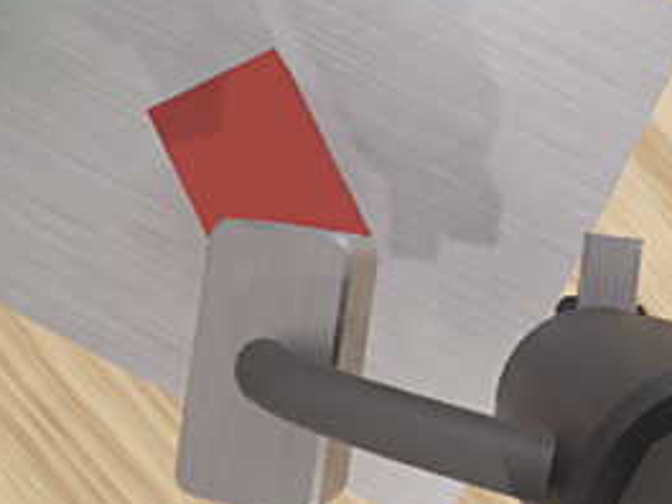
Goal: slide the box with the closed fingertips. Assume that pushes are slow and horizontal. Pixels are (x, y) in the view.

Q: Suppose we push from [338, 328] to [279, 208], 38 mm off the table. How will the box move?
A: It slides along with almost no turn.

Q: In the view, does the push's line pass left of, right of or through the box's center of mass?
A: Through it

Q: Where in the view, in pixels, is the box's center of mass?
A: [266, 176]

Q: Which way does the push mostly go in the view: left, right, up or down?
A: up
